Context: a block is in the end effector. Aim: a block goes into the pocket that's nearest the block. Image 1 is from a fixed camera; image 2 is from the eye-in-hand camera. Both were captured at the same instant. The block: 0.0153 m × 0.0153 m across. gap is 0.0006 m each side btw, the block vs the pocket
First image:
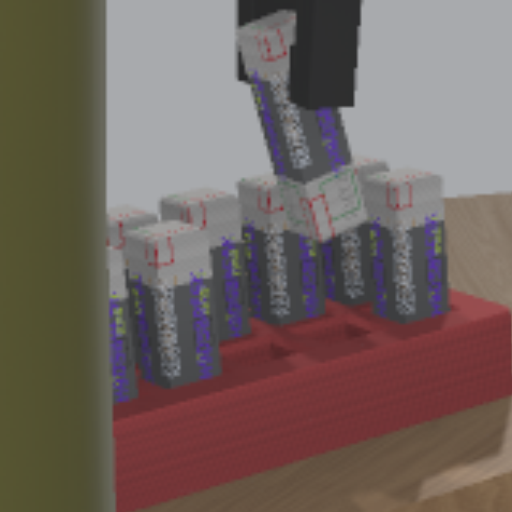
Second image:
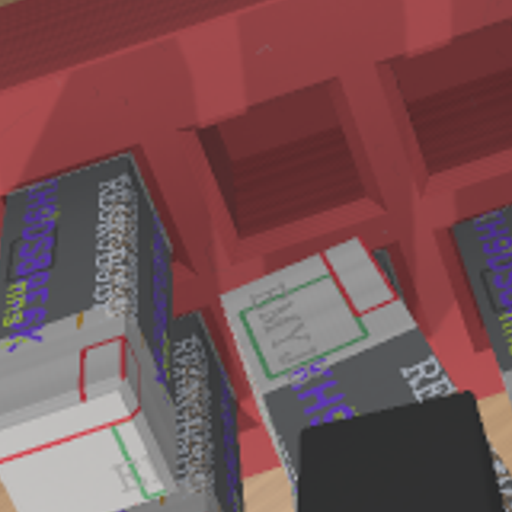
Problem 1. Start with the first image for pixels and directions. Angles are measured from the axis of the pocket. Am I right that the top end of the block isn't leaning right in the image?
Yes
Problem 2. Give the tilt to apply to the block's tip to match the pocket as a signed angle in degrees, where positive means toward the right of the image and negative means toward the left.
-10°
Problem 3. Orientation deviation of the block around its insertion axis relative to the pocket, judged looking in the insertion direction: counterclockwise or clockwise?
clockwise
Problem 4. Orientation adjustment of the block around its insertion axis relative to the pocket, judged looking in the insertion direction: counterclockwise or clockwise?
counterclockwise
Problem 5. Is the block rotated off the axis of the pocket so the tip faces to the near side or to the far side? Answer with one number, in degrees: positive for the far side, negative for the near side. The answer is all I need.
+6
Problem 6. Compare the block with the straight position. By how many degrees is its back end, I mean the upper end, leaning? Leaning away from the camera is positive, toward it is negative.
-6°
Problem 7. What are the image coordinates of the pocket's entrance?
(337, 328)
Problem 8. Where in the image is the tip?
(329, 228)
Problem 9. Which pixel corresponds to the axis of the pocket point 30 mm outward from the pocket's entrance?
(328, 219)
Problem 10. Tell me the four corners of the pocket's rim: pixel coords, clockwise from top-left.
(295, 329), (345, 316), (380, 328), (329, 342)
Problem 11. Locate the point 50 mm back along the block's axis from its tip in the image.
(281, 46)
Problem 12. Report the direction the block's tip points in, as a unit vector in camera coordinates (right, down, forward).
[0.22, 0.86, 0.46]
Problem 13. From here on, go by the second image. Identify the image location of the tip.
(307, 320)
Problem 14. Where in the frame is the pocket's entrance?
(283, 172)
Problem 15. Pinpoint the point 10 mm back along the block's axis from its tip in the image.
(338, 379)
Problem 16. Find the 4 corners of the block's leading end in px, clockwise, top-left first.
(228, 294), (351, 241), (383, 345), (264, 397)
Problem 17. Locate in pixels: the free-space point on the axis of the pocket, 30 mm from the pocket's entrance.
(310, 335)
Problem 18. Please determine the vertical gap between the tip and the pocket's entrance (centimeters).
2.76 cm
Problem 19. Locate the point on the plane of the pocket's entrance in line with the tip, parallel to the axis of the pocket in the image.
(283, 172)
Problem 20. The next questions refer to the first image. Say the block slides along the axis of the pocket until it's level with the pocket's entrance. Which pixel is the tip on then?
(337, 328)
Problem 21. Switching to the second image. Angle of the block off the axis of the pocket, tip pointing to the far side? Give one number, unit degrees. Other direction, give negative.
+2
